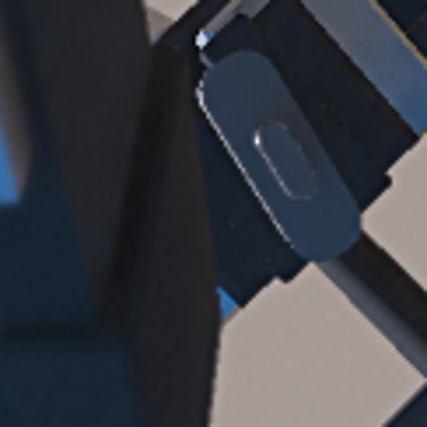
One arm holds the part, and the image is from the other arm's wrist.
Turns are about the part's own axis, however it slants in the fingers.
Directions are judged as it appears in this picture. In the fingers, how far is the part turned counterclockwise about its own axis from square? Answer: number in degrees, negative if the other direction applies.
-11.5

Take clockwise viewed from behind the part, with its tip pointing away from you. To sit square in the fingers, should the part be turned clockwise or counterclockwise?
clockwise

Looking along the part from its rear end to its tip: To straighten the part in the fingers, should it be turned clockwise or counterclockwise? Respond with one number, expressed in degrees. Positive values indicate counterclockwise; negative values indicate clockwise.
-11.5

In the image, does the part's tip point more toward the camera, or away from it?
toward
